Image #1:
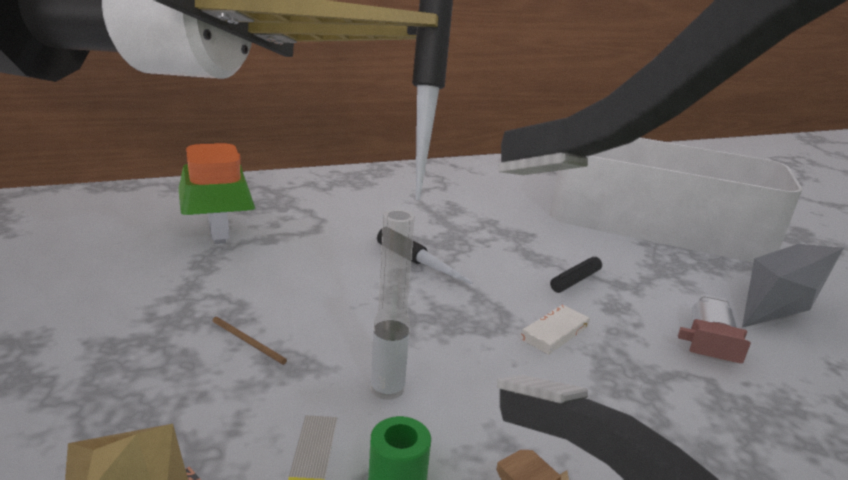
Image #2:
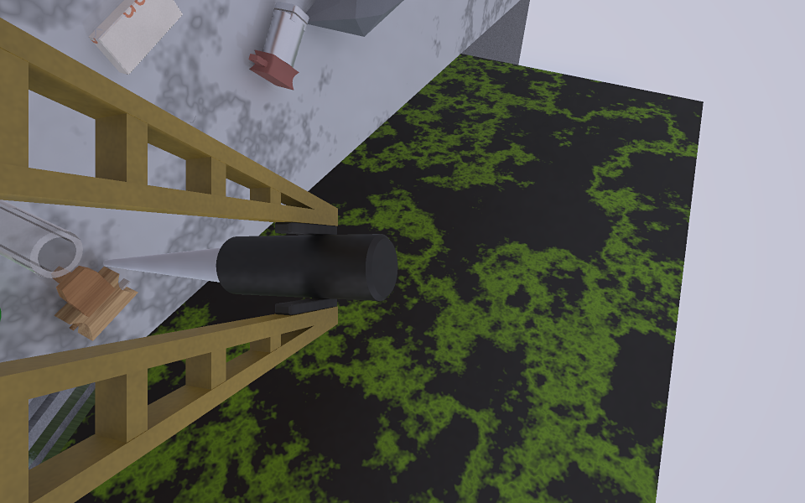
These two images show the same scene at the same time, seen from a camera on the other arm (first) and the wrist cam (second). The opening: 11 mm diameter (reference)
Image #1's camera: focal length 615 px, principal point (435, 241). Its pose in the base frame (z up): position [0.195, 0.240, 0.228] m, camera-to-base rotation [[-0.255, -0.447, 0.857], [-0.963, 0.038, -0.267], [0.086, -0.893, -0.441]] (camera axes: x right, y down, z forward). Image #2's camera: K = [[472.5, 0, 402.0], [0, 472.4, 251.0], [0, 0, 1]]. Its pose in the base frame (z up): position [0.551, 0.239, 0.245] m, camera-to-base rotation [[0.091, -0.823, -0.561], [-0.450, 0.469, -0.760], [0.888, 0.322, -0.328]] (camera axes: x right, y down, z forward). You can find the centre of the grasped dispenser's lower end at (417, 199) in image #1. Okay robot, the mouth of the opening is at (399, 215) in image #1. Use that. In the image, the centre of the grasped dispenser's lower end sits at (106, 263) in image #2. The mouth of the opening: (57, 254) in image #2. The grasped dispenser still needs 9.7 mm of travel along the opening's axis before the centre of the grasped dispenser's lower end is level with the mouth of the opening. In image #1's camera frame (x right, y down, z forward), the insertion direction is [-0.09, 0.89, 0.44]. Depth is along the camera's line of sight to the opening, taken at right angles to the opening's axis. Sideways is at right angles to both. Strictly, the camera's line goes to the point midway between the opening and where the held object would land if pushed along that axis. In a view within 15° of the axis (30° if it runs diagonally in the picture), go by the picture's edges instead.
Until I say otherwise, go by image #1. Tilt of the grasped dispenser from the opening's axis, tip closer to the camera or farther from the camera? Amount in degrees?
Closer, 19°
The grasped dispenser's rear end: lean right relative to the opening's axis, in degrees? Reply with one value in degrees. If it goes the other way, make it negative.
1
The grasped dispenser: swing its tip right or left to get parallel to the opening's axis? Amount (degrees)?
Right, 1°
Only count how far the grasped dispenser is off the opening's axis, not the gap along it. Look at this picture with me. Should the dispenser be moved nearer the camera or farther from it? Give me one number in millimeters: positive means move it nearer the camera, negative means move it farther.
-1.9 mm
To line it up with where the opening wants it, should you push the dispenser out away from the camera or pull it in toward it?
Push out
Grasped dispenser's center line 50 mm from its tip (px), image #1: (427, 92)
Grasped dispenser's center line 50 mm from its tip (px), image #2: (228, 265)
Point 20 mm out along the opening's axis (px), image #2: (102, 277)
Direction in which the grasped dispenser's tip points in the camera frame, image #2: [-0.91, 0.00, 0.41]
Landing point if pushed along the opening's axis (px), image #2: (85, 253)
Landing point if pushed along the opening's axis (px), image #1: (416, 218)
